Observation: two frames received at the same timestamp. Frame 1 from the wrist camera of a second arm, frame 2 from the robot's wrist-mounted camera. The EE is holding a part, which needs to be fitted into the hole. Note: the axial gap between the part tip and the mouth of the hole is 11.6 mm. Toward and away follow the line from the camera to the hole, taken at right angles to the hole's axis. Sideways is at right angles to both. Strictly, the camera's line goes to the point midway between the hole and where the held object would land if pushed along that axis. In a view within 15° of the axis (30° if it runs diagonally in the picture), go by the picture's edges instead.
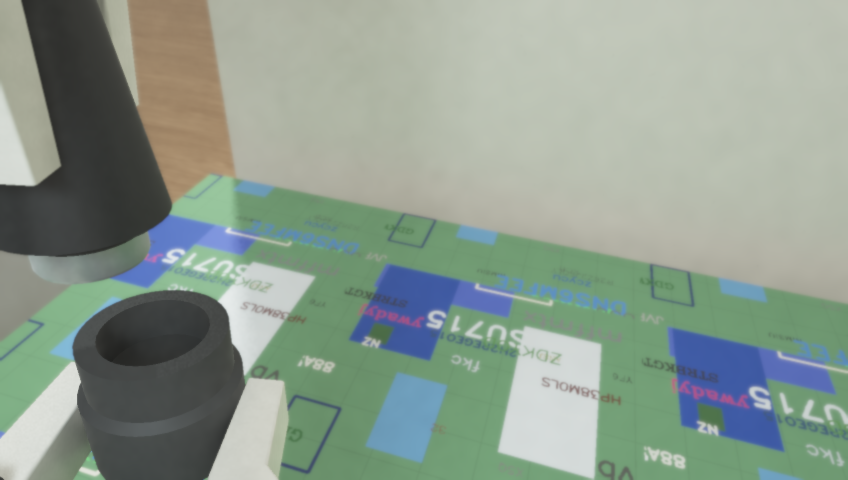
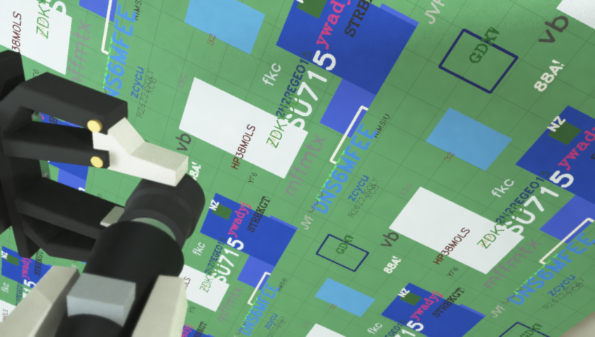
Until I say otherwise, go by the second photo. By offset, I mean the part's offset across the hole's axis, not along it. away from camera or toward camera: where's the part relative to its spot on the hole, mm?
toward camera, 11.5 mm
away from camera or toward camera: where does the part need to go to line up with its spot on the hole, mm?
away from camera, 11.5 mm
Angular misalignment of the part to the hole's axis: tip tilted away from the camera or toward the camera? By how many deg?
2° away
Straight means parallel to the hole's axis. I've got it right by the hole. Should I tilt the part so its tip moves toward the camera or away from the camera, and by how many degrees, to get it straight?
Tip toward the camera, 2°
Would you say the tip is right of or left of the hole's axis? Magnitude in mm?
0.2 mm right
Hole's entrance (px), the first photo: (154, 330)
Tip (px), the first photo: (94, 257)
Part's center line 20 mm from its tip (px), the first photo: (65, 148)
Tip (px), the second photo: (149, 238)
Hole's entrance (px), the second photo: (150, 236)
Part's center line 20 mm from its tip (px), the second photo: (125, 283)
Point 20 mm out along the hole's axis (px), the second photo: (127, 276)
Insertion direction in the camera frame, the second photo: [0.06, -0.53, 0.85]
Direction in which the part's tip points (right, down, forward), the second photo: [0.04, -0.51, 0.86]
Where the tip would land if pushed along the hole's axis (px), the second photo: (161, 216)
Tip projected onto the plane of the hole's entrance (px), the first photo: (107, 311)
